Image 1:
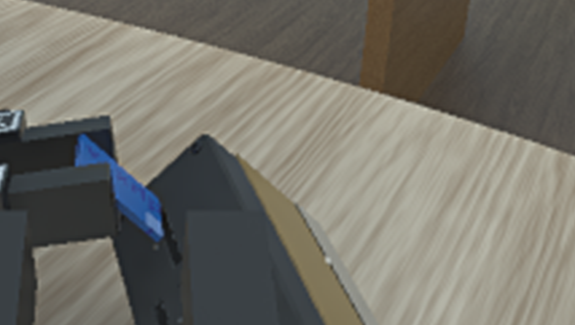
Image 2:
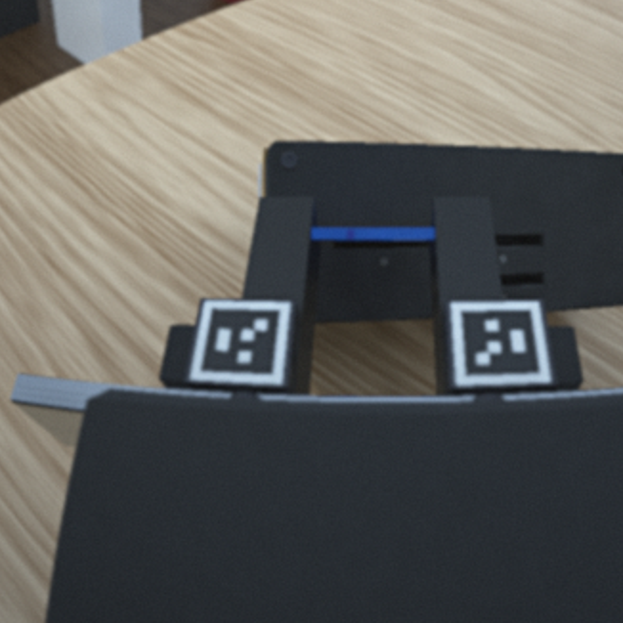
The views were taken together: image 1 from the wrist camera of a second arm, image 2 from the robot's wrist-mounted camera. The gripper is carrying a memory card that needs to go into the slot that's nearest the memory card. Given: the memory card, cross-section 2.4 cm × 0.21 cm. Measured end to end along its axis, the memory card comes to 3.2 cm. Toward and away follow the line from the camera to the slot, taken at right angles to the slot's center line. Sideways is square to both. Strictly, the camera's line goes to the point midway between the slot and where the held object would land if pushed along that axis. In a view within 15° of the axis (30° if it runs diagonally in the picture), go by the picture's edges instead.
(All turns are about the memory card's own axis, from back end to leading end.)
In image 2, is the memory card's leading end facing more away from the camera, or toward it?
away
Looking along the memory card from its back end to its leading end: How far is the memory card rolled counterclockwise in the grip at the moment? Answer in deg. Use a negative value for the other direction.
0
